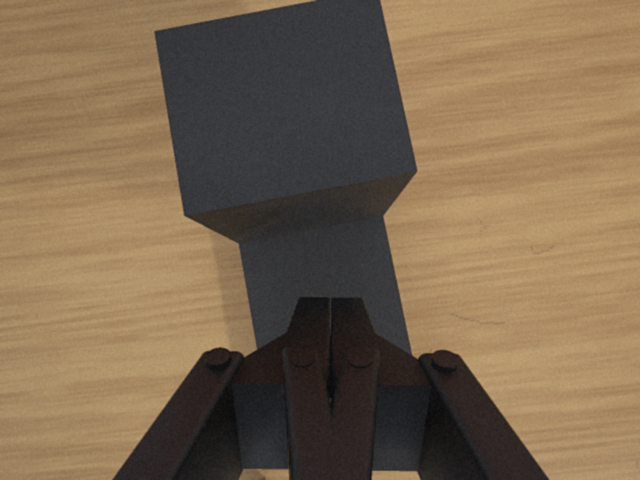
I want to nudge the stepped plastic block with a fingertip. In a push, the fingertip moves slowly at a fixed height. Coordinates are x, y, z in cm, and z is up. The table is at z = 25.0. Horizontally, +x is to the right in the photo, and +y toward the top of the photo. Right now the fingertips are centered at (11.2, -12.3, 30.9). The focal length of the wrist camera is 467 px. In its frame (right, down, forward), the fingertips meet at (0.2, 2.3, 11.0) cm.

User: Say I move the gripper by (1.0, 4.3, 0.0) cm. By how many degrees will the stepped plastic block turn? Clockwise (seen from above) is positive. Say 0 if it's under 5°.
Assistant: -16
